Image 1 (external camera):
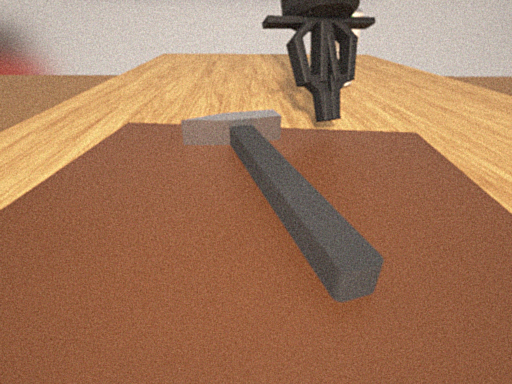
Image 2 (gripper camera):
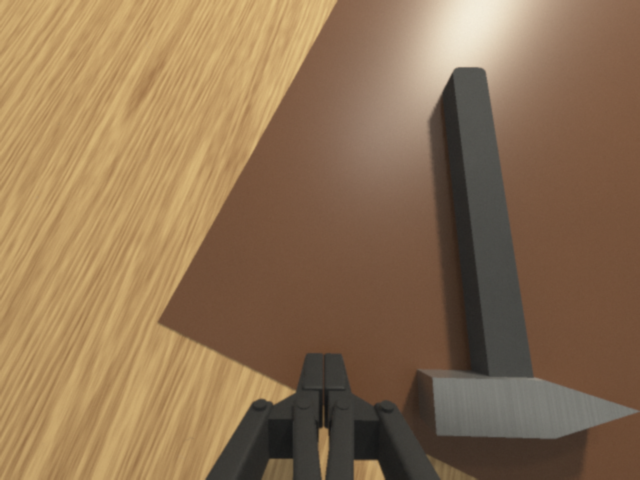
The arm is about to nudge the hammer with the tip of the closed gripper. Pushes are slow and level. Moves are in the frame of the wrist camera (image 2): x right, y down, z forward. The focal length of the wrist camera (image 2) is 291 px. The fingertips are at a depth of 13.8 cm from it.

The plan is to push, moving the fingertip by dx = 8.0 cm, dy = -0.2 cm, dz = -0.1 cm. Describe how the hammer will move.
It slides along with almost no turn.

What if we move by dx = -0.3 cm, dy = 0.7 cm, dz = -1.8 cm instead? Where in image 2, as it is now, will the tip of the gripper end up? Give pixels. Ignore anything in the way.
(316, 406)
